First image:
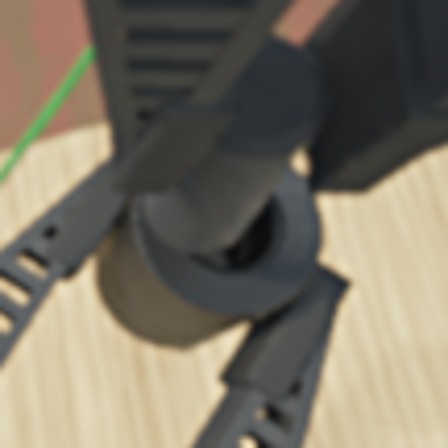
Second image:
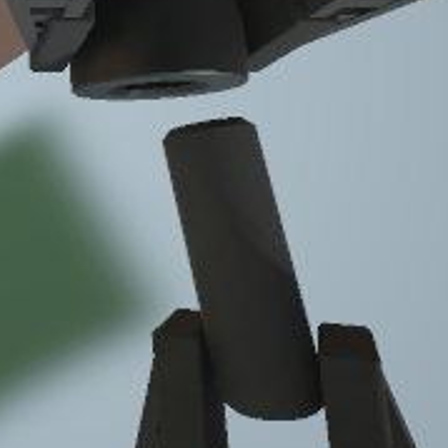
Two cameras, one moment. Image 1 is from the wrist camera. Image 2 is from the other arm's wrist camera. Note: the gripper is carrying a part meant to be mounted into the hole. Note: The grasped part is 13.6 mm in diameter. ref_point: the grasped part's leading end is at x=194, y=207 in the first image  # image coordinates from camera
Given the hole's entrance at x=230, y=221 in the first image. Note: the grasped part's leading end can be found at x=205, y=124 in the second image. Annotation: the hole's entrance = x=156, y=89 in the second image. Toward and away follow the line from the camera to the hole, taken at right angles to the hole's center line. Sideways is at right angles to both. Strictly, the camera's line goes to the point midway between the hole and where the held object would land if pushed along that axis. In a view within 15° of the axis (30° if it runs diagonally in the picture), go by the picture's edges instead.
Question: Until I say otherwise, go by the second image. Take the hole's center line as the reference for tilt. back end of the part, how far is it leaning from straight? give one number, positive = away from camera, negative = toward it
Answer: -2°
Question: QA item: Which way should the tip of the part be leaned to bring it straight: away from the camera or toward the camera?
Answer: The tip should be leaned 2° toward the camera.
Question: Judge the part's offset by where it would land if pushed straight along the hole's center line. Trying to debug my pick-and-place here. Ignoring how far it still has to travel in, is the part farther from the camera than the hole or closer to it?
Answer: Closer
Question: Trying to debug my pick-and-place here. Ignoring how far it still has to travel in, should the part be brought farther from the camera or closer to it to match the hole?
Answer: Farther
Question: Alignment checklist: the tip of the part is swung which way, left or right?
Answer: left
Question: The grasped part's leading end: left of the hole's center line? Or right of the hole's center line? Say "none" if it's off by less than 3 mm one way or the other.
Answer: Right
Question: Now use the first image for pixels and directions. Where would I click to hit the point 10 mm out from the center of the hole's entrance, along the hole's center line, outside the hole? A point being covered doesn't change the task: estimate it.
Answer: x=254, y=200
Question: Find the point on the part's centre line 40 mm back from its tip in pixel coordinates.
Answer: x=258, y=88
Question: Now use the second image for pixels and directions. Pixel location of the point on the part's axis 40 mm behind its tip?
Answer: x=274, y=405
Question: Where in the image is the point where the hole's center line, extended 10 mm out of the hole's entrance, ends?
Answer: x=161, y=149
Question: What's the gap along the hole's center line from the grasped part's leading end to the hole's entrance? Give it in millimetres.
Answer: 6.4 mm
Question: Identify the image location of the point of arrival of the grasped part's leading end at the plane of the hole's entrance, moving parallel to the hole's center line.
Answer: x=201, y=84
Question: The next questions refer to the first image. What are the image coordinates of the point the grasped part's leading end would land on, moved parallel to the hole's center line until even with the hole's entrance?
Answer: x=181, y=221
